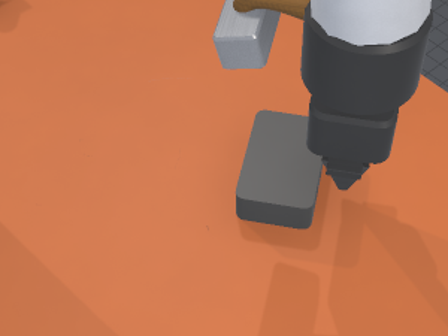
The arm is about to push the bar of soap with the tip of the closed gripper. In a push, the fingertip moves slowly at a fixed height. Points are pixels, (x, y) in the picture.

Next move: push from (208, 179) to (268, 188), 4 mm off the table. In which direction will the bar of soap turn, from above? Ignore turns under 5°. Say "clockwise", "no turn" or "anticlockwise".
anticlockwise
